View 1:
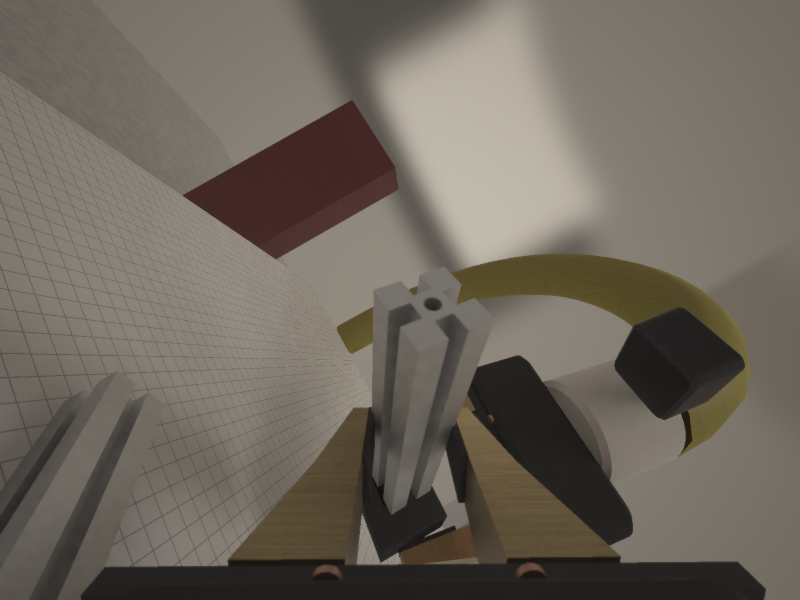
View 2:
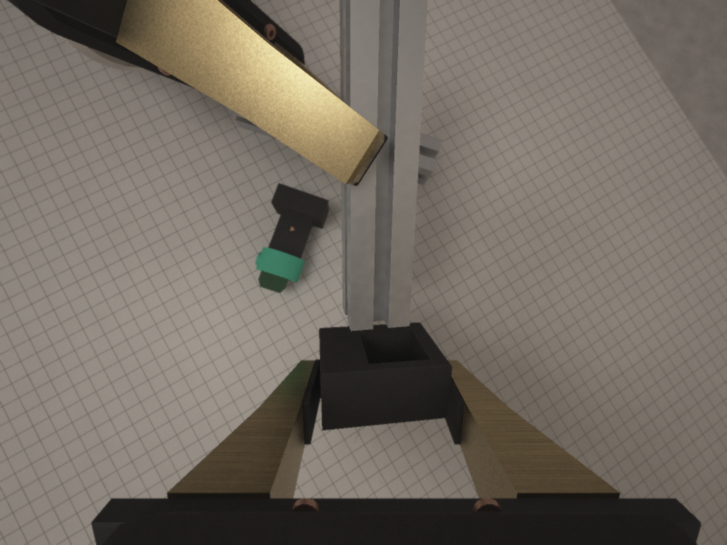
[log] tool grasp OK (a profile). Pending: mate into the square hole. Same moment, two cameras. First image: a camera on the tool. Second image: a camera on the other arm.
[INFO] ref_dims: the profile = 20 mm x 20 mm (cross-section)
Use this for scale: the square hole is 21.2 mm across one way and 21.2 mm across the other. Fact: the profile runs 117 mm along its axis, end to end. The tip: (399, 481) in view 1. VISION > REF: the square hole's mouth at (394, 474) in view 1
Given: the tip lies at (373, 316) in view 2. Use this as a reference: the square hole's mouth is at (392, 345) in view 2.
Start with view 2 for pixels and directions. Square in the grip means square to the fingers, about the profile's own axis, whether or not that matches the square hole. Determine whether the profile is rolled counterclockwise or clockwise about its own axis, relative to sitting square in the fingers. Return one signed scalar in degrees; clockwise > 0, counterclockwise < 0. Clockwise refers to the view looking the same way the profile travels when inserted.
-29

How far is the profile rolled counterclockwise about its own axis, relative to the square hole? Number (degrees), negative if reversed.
+3

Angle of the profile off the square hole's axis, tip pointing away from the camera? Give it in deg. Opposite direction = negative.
0

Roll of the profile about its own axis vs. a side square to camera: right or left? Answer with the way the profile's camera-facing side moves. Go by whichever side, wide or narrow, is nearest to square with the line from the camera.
right
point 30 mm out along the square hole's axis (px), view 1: (397, 450)
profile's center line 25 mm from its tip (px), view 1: (403, 460)
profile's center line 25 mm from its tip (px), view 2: (375, 248)
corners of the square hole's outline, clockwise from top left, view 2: (360, 334), (411, 331), (429, 359), (368, 363)
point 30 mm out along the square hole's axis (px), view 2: (395, 268)
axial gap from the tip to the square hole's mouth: 11.9 mm
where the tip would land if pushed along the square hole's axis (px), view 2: (373, 345)
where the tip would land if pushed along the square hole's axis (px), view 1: (398, 489)
